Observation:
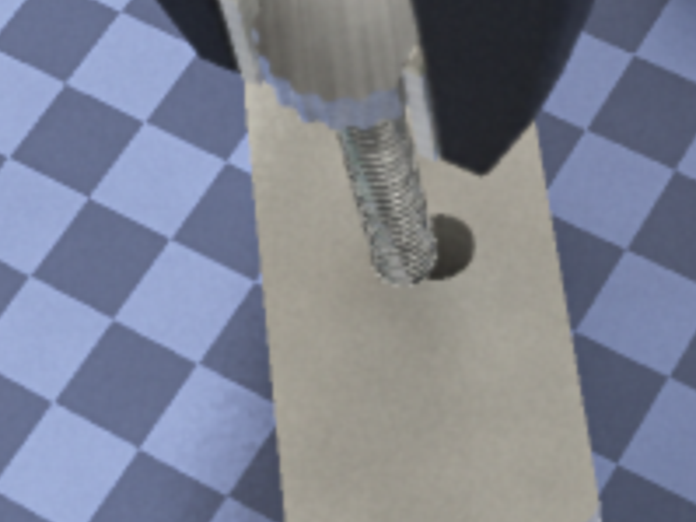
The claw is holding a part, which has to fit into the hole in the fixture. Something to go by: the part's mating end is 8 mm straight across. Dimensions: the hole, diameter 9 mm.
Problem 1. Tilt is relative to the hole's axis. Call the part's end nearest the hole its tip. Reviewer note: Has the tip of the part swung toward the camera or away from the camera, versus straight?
The tip has swung 3° away from the camera.

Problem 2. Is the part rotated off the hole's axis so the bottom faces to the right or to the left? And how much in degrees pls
1° right

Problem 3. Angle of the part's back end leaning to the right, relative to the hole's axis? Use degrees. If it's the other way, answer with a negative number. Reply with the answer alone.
-1

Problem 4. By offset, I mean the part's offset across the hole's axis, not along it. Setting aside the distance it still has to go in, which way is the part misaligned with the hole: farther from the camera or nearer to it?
Nearer

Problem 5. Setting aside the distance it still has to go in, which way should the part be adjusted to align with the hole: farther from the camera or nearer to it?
Farther

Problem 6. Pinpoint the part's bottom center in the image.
(404, 258)

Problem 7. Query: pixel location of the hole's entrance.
(438, 247)

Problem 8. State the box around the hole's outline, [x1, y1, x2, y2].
[400, 214, 475, 280]

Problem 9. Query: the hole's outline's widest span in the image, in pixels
75

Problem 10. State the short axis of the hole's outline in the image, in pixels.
65

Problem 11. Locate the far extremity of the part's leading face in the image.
(399, 230)

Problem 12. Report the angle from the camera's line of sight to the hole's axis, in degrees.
29

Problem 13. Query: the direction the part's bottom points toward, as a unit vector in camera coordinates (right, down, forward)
[0.09, 0.50, 0.86]

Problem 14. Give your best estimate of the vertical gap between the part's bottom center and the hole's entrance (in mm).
1

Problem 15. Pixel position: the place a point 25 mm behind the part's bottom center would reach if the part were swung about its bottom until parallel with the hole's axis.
(381, 150)

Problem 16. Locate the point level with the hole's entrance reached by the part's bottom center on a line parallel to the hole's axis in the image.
(405, 264)

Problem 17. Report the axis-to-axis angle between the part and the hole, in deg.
3
